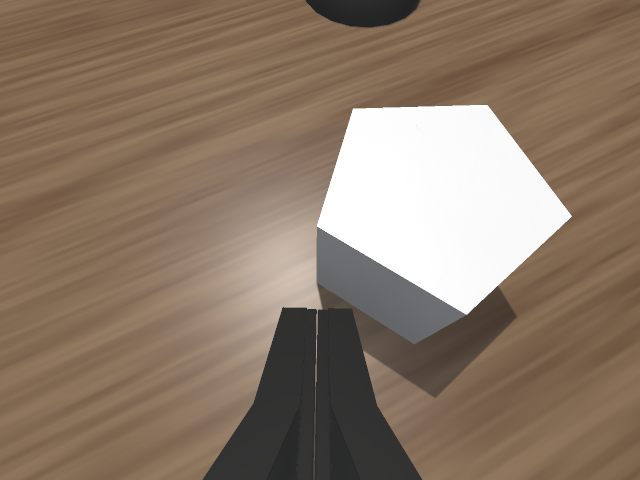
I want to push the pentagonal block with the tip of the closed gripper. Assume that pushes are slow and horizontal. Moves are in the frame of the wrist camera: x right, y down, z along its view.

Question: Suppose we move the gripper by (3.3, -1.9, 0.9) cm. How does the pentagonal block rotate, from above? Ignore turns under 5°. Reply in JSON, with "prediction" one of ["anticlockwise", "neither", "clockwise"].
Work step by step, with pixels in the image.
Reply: The push goes from (316, 346) to (448, 259).
In the image, it goes mostly right.
The center of mass is at (415, 225). Projected to the push's height, it's at (425, 208).
The push's line passes below the center of mass.
Pushing right, below the center of mass, turns it counterclockwise.
Answer: {"prediction": "anticlockwise"}
